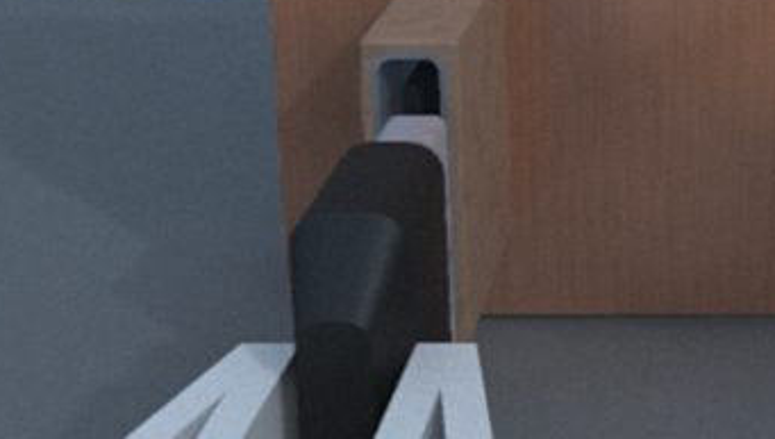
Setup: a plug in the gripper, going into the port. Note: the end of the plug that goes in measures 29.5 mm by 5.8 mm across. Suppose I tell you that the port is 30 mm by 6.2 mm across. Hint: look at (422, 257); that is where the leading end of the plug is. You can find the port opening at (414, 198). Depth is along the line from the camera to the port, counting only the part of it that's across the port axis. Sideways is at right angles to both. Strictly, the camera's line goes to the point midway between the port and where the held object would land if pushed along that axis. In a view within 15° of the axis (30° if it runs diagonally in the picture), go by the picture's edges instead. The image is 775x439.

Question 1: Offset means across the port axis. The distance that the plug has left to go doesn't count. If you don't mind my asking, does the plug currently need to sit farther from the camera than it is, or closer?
closer
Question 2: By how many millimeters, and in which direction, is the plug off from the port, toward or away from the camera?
1.5 mm away from the camera
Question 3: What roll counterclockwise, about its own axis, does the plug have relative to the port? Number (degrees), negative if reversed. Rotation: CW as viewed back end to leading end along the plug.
0
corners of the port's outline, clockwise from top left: (377, 58), (439, 58), (450, 333), (390, 333)
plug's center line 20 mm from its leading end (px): (377, 356)
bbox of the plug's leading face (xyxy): [387, 114, 456, 394]
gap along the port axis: 7.9 mm
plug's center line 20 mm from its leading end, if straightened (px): (377, 356)
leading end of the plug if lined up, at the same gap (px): (398, 230)
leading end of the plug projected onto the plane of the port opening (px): (437, 224)
